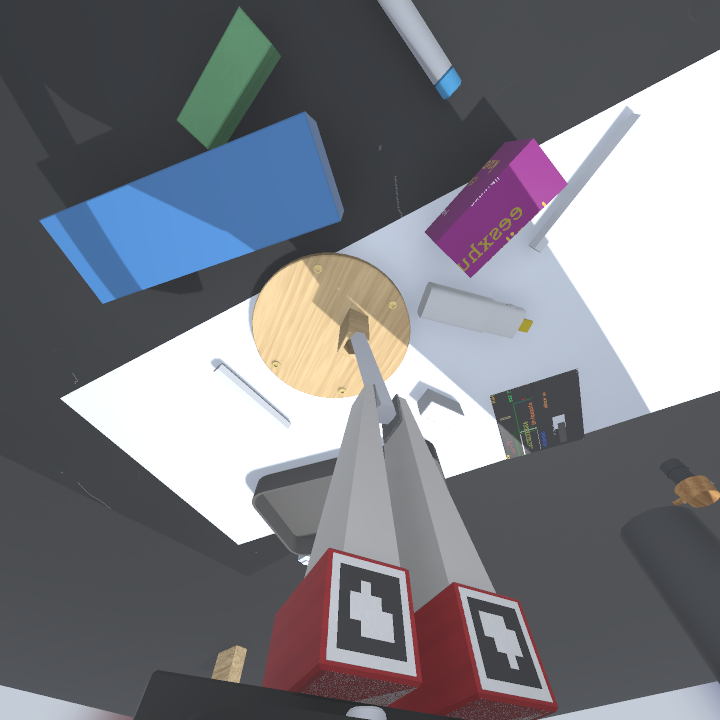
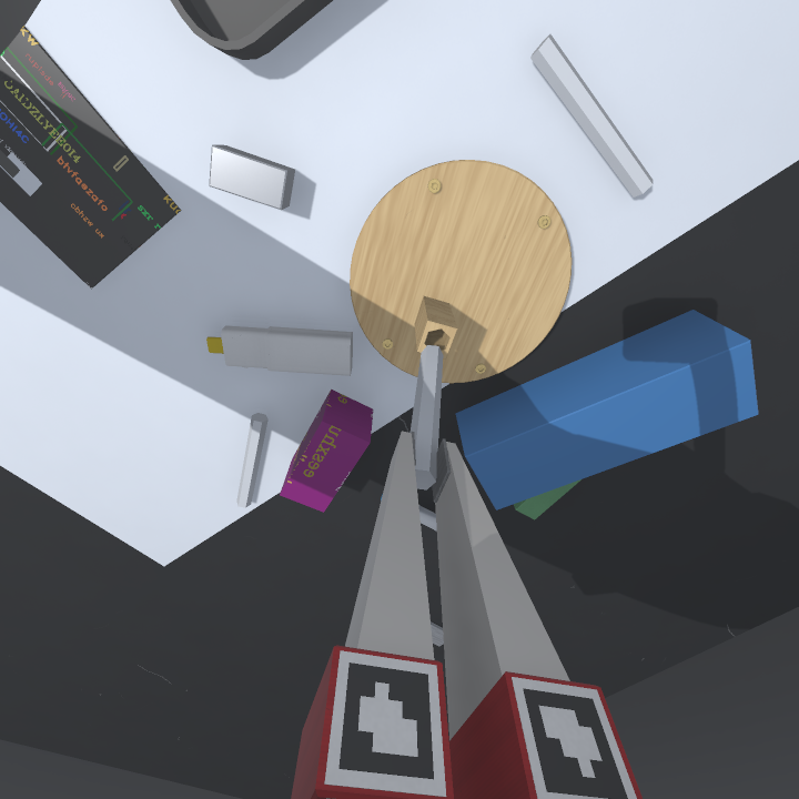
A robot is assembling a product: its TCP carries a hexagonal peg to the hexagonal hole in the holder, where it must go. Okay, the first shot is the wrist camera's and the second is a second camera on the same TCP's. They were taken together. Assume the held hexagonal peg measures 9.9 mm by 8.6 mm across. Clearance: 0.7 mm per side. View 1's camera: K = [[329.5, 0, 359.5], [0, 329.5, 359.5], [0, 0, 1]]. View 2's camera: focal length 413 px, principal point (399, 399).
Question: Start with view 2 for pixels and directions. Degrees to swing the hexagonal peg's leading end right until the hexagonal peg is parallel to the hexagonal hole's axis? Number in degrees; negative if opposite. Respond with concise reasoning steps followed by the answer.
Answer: Leading end at (432, 353)
50 mm back along its center line: (425, 426)
If it were straight, that would be at (442, 414)
The difference has a component of 19.4 px left
At about 2.88 px/mm, that's 19.4 / 2.88 = 6.7 mm
Its rear end leans asin(6.7 / 50) = 8° that way, so its leading end points right
Answer: -8

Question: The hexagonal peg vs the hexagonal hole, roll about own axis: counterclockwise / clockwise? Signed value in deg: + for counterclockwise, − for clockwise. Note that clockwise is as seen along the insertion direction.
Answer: -17

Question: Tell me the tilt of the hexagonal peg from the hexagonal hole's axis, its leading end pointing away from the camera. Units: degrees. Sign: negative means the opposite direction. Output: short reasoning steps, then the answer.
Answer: If it were straight, the hexagonal peg would be seen about 25° from end-on
It's seen about 31° from end-on
Its rear end leans 31 - 25 = 6° away from the camera, so its leading end points toward the camera
Answer: -6

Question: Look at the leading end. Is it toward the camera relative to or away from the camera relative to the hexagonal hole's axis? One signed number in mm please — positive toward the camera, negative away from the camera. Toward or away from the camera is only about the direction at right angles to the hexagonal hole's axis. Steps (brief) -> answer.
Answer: View 2: leading end at (432, 353), hexagonal hole at (437, 340)
View 1: leading end at (358, 339), hexagonal hole at (353, 346)
Let g be the gap along the axis, d the offset away from view 2's camera, and s the offset to the right in view 2
s ≈ -3.3 mm
In view 2 it looks 5.2 mm out along the axis: 0.4 g + 0.92 d + 0.02 s = 5.2
In view 1 it looks -4.4 mm out along the axis: 0.48 g - 0.88 d + 0.06 s = -4.4
Solving: g = 1.0 mm, d = 5.3 mm
Answer: -5.3

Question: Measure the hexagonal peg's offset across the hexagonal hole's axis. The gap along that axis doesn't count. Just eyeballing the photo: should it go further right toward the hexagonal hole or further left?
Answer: It should go further right.
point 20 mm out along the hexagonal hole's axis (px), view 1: (352, 364)
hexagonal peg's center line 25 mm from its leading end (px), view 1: (364, 357)
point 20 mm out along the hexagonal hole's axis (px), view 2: (441, 360)
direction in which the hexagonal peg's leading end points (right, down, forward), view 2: [0.11, -0.60, 0.79]
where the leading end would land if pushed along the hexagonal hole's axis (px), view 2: (432, 353)
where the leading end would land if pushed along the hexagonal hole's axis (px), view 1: (358, 338)

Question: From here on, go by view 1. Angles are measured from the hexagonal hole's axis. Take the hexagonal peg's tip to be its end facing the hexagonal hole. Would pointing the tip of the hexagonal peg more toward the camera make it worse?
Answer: No

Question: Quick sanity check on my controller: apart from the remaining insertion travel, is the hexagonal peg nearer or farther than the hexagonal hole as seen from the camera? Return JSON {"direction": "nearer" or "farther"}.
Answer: {"direction": "nearer"}

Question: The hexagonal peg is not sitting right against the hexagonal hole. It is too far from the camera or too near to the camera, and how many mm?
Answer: Too near to the camera, by 5.5 mm.

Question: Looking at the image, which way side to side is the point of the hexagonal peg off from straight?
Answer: Left

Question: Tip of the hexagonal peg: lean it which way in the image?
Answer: Right
